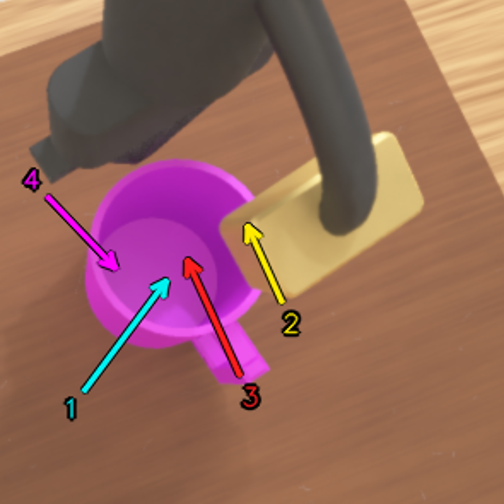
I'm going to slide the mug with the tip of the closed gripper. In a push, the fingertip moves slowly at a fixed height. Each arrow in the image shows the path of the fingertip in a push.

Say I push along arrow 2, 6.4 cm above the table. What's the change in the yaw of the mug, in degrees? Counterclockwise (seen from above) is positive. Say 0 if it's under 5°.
29
